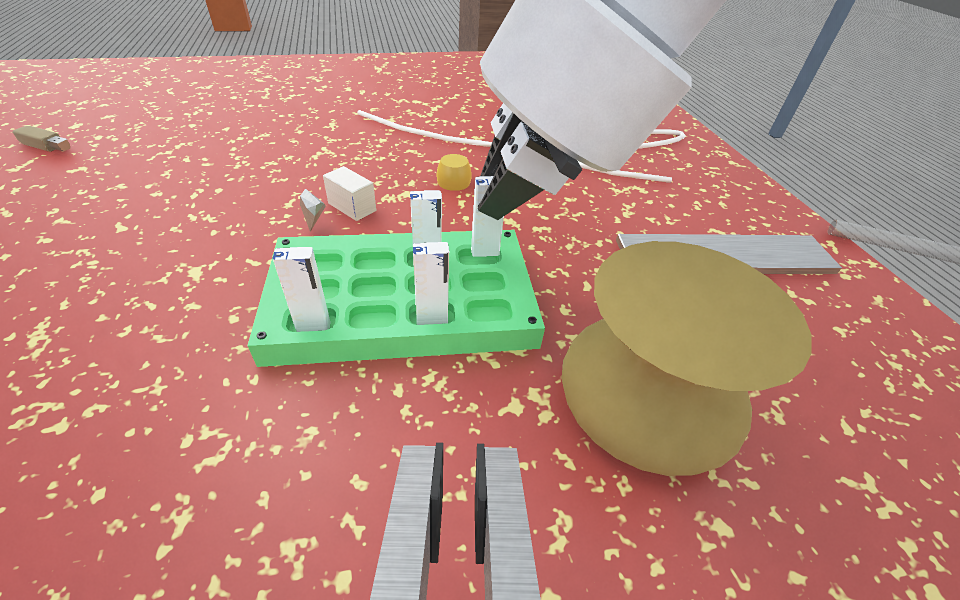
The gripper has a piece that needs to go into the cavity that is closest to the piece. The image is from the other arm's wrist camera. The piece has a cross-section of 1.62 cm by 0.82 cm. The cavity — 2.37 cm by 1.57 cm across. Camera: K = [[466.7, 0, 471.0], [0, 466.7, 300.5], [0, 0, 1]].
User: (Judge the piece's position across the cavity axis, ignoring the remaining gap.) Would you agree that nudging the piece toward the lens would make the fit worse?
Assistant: No
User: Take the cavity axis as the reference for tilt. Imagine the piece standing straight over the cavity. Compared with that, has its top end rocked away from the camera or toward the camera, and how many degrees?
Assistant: Toward the camera, 1.8 degrees.
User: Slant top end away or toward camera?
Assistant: away
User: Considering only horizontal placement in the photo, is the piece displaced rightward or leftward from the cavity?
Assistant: It's displaced rightward.
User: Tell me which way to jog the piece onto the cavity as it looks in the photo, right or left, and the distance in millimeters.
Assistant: Left, 4 millimeters
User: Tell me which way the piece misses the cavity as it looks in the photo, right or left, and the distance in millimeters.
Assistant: Right, 4 millimeters
